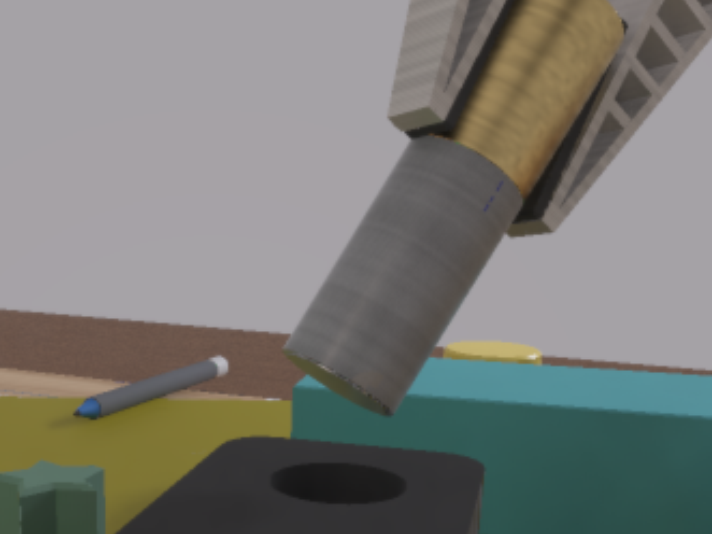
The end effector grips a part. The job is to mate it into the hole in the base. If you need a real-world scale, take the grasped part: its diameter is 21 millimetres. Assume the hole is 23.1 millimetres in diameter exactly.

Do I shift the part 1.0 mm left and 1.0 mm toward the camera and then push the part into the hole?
Not yet. That move goes the wrong way. Tilt the part's top 29° left and 21° toward the camera, pivoting on its tip. Shift the part 1.0 mm right and 1.0 mm toward the camera. Then guide it straight in.
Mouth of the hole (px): (337, 482)
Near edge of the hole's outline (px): (336, 504)
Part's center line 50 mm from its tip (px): (498, 119)
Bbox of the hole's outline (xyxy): [269, 462, 407, 504]
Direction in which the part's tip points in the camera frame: [-0.52, 0.85, 0.03]
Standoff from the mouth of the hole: 16.2 mm
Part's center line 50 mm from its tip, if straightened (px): (352, 51)
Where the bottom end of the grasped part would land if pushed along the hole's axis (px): (331, 480)
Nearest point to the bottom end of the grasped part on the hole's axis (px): (342, 386)
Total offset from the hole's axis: 1.5 mm
